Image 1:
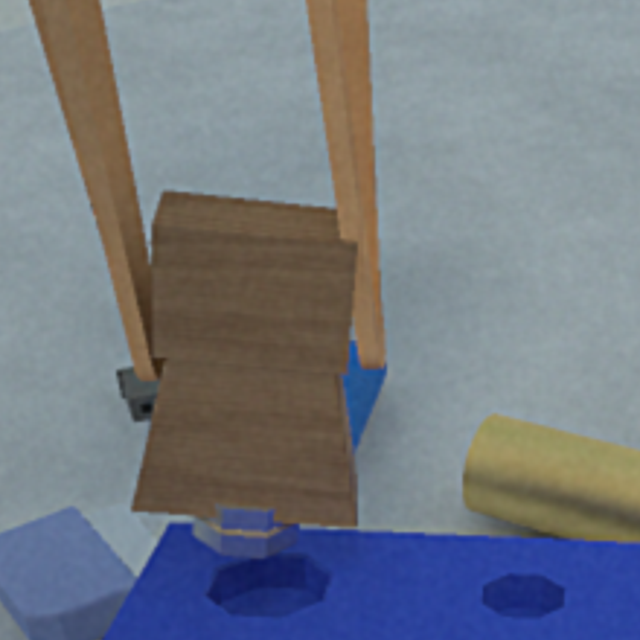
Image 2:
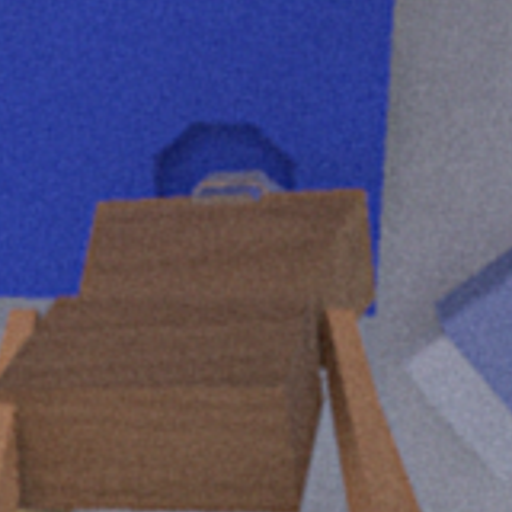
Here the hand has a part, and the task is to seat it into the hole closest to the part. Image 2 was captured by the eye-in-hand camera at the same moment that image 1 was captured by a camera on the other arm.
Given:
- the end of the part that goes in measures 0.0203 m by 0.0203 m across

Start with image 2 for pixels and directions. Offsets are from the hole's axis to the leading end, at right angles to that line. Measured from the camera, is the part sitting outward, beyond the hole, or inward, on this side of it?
Outward
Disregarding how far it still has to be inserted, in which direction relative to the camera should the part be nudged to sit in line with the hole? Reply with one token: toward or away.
toward
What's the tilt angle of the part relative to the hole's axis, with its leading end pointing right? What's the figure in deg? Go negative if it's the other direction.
8
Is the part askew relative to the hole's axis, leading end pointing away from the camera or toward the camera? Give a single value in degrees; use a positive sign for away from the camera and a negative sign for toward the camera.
3
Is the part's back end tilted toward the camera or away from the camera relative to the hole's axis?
Toward
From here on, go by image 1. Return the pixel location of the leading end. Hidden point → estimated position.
(247, 529)
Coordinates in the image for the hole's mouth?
(268, 583)
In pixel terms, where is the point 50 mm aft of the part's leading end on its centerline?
(255, 295)
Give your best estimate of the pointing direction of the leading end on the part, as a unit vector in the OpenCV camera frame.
[-0.13, 0.80, 0.59]
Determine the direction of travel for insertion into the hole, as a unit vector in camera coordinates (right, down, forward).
[0.00, 0.84, 0.54]
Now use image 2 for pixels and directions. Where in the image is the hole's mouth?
(223, 188)
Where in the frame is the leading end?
(243, 229)
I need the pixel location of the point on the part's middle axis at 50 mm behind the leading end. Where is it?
(171, 385)
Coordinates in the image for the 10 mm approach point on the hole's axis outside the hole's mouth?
(219, 213)
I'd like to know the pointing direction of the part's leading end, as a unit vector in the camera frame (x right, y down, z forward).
[0.24, -0.26, 0.93]
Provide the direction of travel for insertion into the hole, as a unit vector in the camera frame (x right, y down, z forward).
[0.11, -0.33, 0.94]
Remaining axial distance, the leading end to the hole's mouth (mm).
11.1 mm
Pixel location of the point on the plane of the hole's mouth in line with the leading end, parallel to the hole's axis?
(246, 200)
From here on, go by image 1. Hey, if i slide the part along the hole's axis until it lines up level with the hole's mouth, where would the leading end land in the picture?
(251, 577)
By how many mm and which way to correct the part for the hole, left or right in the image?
3.3 mm right
